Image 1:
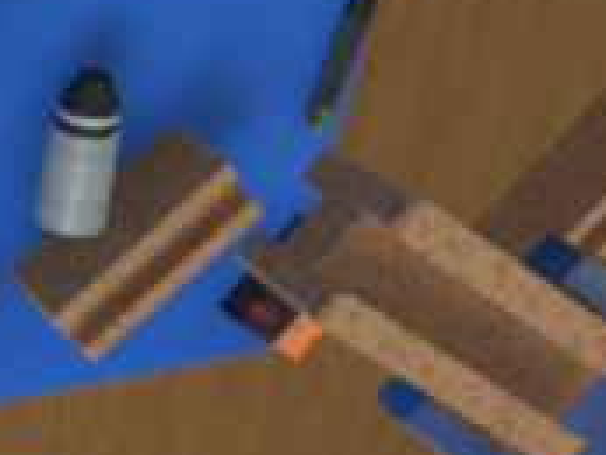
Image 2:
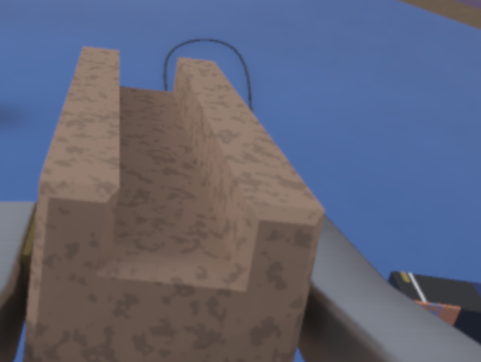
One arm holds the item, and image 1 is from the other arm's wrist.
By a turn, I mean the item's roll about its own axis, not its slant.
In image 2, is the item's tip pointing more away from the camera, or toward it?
Away

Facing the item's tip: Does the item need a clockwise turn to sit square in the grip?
Yes

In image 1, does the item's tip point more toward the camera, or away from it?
Toward

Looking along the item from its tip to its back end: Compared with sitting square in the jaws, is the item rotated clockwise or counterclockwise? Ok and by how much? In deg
7 degrees counterclockwise

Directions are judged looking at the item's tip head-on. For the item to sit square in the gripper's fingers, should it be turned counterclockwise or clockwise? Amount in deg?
7 degrees clockwise
